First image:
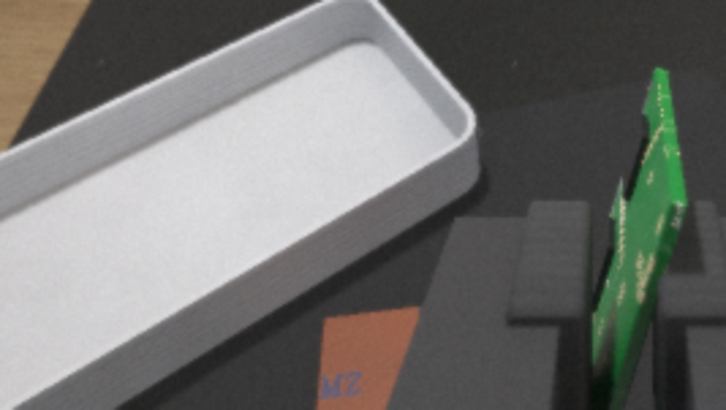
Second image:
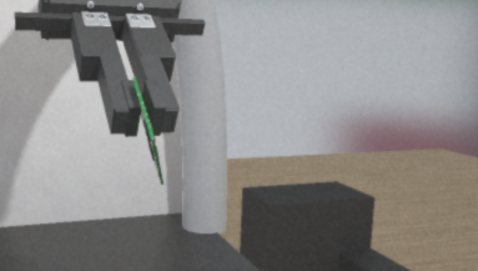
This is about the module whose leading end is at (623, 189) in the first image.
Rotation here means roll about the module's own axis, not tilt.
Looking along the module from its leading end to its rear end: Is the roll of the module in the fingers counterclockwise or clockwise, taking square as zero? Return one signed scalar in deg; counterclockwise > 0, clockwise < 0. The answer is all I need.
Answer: 17

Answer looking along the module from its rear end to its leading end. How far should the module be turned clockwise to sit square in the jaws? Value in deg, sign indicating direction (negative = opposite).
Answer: -17

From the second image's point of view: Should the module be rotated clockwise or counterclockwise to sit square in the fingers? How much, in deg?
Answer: 17° clockwise
